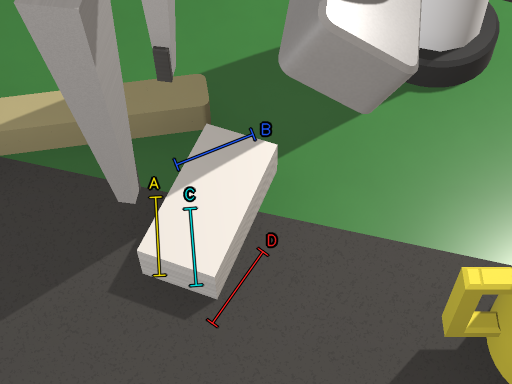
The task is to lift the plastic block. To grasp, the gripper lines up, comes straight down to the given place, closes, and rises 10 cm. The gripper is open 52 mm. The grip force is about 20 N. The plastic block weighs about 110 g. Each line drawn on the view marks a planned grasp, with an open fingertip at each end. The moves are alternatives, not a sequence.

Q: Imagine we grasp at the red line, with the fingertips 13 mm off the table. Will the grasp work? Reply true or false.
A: false

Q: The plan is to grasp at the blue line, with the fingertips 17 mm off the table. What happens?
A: It slips out as the fingers close.
